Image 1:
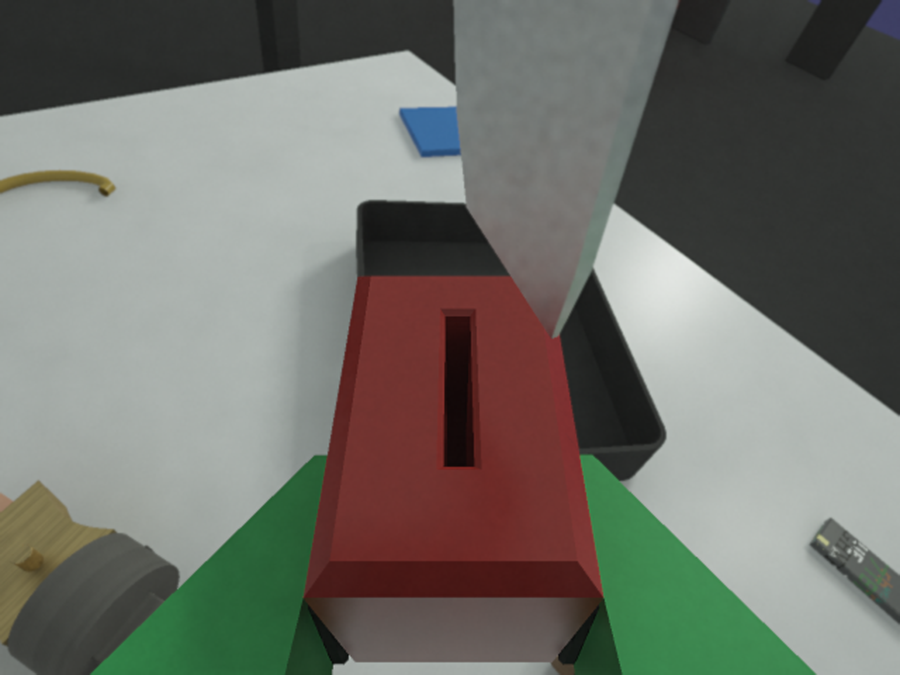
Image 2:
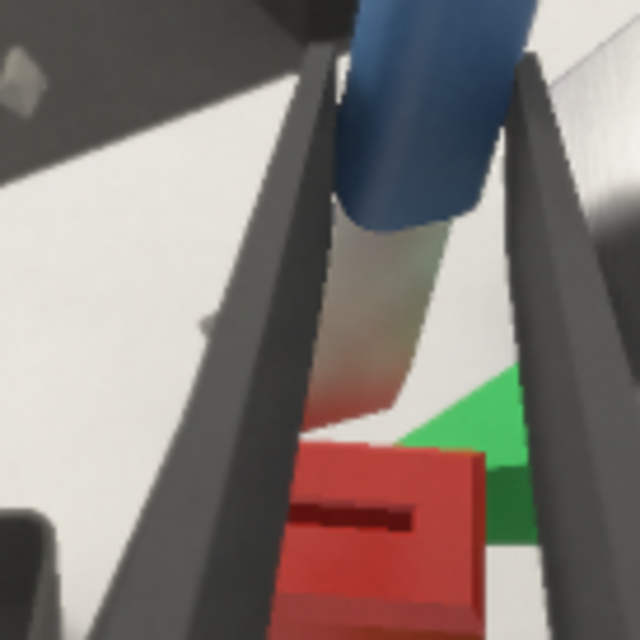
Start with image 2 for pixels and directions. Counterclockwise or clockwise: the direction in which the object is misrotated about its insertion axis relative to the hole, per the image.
counterclockwise

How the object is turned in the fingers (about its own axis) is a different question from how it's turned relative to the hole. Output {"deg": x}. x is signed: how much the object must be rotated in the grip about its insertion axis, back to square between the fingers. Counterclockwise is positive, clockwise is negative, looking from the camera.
{"deg": -22}

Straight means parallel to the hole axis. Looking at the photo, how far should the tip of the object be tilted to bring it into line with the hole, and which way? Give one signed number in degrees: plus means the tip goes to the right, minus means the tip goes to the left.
9°

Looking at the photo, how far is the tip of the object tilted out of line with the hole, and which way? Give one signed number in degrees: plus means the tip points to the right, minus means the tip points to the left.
-9°

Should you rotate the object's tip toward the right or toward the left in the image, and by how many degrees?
Toward the right, 9°

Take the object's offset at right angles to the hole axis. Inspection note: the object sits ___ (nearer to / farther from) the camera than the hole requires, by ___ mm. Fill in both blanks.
Farther from, 3.6 mm

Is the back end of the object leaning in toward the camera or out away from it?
toward

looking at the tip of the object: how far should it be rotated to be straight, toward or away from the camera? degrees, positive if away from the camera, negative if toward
-3°
